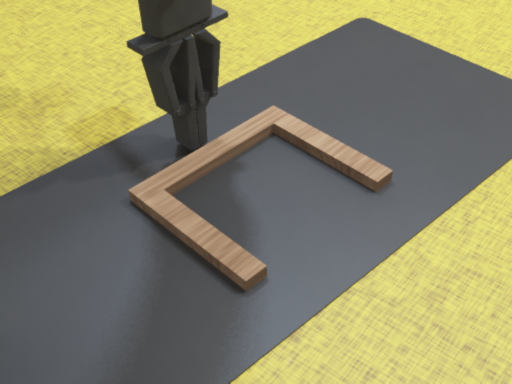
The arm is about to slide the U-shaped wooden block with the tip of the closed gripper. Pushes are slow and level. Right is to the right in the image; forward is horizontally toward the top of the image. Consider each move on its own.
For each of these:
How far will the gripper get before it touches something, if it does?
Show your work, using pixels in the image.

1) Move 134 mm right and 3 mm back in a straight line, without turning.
Path of the gripper's tip: [191, 141] to [341, 140]
Height above the table: 4 mm to 4 mm
After 13 mm, a finger hits the U-shaped wooden block at [214, 146].
Answer: About 13 mm

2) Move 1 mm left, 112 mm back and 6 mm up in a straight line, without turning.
Path of the gripper's tip: [191, 141] to [179, 223]
Height above the table: 4 mm to 11 mm
After 13 mm, a finger hits the U-shaped wooden block at [197, 155].
Answer: About 13 mm
